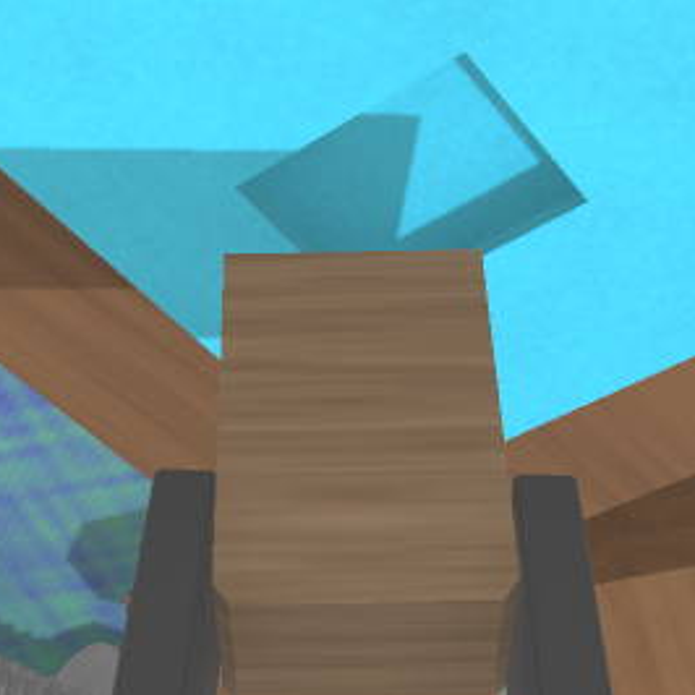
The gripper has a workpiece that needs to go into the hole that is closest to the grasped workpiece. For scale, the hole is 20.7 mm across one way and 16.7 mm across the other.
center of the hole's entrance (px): (411, 194)
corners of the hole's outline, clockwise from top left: (234, 187), (464, 51), (588, 201), (366, 316)
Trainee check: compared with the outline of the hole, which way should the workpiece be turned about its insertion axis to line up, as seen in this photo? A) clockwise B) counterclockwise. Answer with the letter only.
B
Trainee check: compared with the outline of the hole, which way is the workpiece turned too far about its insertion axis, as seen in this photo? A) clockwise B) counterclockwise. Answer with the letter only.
A
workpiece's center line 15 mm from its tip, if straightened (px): (348, 478)
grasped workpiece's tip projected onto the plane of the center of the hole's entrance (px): (355, 196)
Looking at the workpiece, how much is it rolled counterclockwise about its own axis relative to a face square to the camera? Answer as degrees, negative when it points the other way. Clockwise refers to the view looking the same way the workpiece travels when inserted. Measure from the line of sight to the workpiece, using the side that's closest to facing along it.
-1.8
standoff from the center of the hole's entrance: 12.5 mm
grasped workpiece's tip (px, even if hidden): (352, 313)
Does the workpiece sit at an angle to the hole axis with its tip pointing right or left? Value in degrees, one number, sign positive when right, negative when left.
-2.6
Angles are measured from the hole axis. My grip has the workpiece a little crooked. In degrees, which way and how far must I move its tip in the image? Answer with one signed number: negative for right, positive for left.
-2.6°
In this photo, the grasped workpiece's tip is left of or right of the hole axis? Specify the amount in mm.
4.2 mm left
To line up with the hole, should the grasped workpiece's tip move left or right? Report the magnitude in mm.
4.2 mm right
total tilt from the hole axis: 2.6 deg
